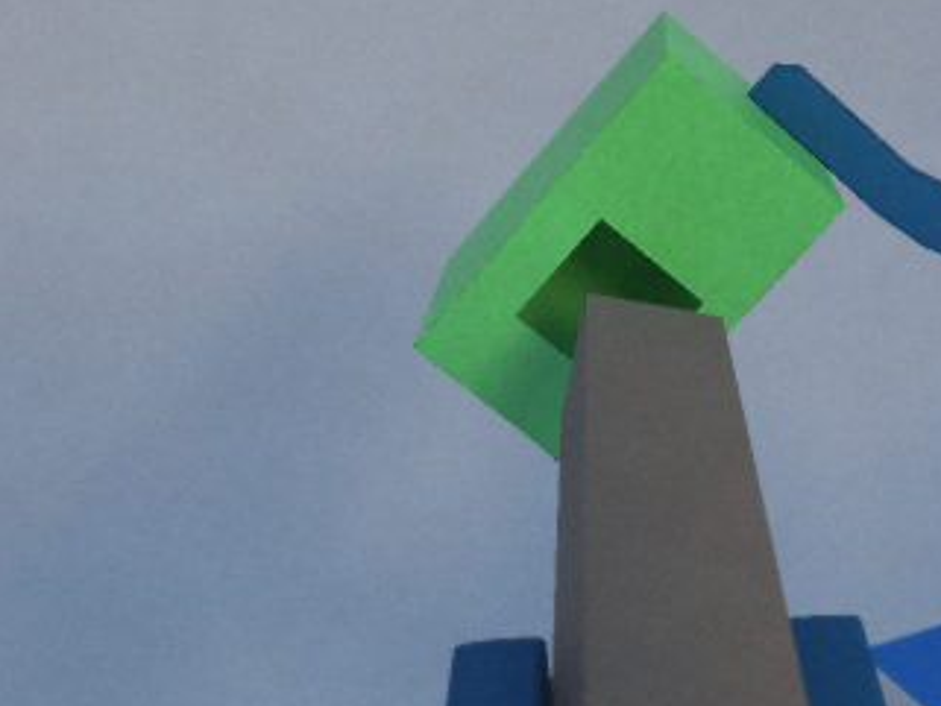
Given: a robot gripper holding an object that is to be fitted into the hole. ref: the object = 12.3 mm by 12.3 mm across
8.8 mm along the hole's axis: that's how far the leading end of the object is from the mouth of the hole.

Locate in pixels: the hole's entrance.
[609, 309]
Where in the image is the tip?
[640, 367]
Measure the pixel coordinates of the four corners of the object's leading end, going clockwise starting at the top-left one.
[586, 292], [722, 317], [693, 439], [561, 417]
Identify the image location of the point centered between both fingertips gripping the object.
[659, 661]
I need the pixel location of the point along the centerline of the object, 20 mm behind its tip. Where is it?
[649, 468]
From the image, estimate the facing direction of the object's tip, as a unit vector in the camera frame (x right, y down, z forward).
[-0.03, -0.38, 0.92]
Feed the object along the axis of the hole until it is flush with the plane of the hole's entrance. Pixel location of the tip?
[641, 334]
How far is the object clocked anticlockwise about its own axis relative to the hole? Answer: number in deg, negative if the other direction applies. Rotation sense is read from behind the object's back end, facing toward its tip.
29
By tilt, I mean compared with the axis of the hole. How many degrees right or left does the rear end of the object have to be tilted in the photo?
2° left.
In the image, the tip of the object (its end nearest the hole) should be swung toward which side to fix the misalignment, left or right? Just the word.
right
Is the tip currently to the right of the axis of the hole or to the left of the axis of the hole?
Right
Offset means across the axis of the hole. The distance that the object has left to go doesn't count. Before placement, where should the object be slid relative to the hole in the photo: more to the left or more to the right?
It should be slid more to the left.
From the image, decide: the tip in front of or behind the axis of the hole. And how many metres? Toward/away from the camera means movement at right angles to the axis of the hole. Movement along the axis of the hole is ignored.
0.002 m behind
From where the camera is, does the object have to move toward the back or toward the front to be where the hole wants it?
front
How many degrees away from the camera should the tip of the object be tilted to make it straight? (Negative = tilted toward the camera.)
2°
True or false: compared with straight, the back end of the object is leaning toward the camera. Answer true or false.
false
